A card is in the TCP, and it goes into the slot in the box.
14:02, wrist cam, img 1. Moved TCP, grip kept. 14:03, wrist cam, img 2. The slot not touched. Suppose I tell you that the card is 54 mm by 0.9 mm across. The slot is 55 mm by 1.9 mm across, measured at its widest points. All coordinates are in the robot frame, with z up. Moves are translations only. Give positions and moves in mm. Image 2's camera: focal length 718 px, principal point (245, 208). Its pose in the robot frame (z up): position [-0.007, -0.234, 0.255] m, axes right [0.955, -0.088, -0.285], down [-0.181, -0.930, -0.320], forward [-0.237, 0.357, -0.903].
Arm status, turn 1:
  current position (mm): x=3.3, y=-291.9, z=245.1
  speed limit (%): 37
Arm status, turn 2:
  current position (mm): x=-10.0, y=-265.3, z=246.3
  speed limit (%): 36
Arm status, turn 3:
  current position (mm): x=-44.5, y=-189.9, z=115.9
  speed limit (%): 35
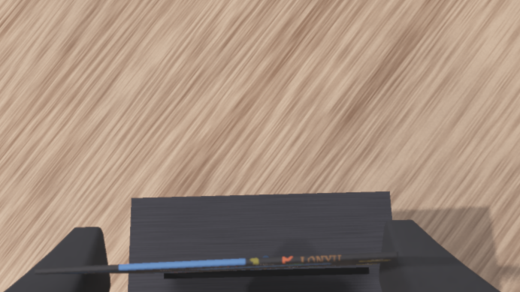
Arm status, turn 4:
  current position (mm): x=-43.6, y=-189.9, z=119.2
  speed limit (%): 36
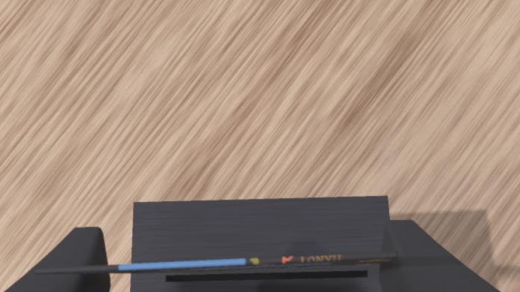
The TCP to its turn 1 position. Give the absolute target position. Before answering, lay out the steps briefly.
Now at x=-43.6, y=-189.9, z=119.2
Move by x=46.9, y=-102.0, z=125.9
x: -43.6 + 46.9 = 3.3
y: -189.9 - 102.0 = -291.9
z: 119.2 + 125.9 = 245.1
Answer: x=3.3, y=-291.9, z=245.1
